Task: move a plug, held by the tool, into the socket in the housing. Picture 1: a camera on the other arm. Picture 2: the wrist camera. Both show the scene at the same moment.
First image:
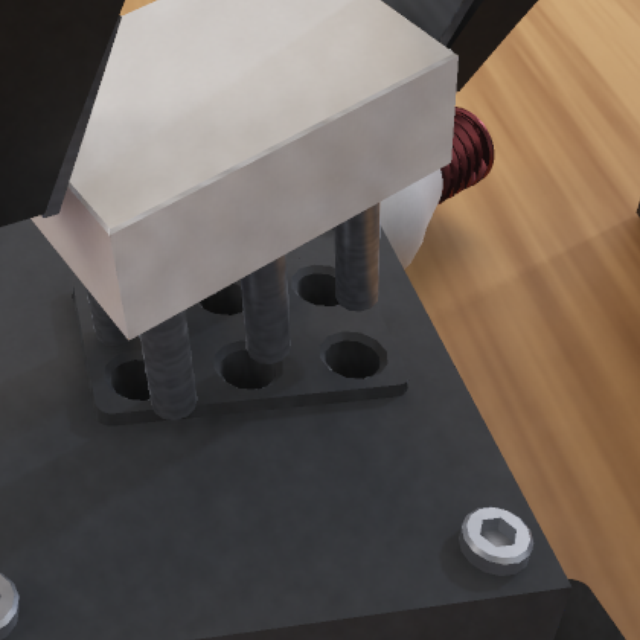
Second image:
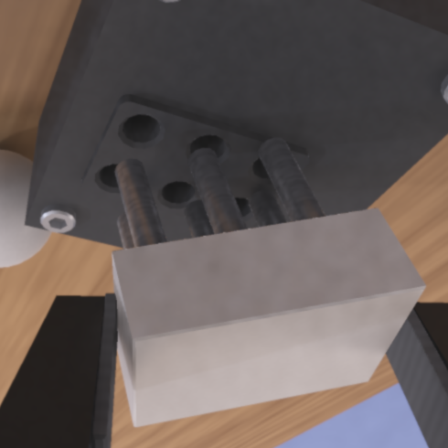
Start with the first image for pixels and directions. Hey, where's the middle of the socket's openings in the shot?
[235, 327]
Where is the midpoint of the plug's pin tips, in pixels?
[237, 312]
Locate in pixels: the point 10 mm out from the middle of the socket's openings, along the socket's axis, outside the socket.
[243, 257]
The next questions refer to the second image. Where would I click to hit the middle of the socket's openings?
[192, 174]
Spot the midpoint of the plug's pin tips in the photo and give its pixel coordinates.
[199, 185]
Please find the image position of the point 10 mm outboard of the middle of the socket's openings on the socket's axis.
[195, 218]
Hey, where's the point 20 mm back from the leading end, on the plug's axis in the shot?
[234, 277]
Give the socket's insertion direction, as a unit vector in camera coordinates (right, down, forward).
[0.01, -0.80, 0.59]
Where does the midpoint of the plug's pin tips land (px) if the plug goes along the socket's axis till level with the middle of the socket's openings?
[197, 170]
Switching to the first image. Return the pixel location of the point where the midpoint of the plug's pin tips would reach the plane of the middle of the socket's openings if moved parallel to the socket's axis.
[234, 335]
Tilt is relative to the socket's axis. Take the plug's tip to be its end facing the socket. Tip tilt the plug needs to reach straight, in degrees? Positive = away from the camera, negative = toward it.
-10°
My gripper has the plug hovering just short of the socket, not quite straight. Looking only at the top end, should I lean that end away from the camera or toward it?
Away from the camera.
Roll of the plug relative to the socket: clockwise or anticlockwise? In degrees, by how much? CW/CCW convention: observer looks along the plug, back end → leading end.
21° anticlockwise
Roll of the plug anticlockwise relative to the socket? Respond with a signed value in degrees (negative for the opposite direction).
21
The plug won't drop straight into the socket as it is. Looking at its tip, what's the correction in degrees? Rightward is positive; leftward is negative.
-8°
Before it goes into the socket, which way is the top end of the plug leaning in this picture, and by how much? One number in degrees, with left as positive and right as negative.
8°
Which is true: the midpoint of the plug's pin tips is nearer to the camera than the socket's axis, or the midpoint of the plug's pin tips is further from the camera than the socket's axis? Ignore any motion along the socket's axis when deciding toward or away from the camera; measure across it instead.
nearer
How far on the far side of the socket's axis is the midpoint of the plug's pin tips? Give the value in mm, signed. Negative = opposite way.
-1
